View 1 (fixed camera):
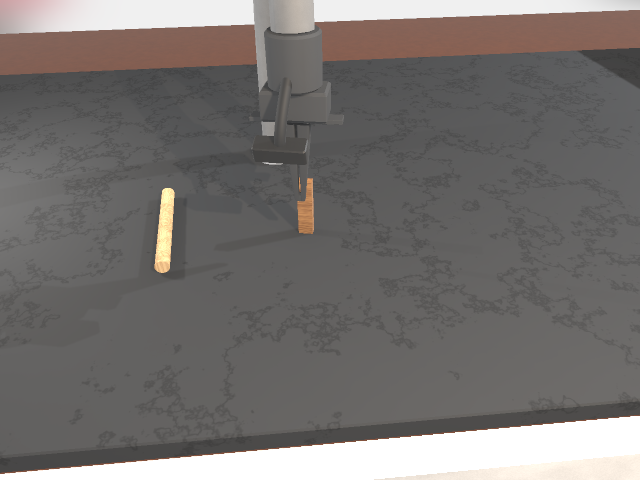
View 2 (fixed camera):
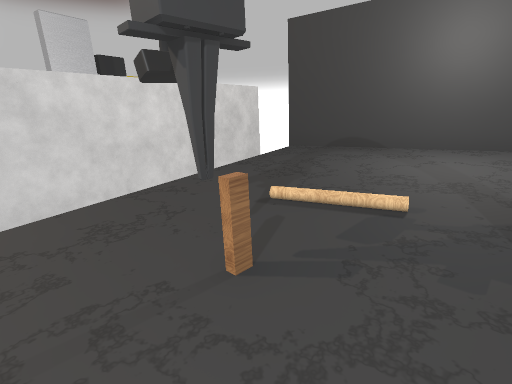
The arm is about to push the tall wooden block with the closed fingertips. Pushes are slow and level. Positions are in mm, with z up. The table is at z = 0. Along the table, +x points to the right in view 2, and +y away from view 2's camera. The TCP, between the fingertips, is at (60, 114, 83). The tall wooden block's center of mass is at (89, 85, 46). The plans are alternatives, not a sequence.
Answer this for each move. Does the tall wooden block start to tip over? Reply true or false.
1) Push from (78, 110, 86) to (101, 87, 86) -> true
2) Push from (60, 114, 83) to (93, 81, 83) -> true
